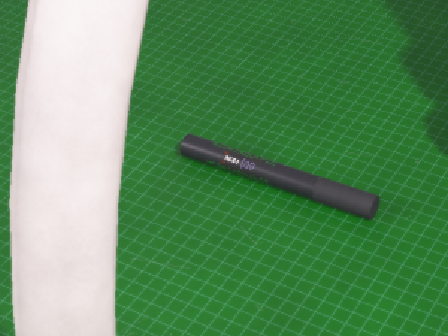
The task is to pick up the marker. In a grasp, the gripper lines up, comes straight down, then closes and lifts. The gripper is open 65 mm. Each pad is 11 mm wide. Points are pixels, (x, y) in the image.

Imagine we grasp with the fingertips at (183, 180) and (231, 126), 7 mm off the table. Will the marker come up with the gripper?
Yes.
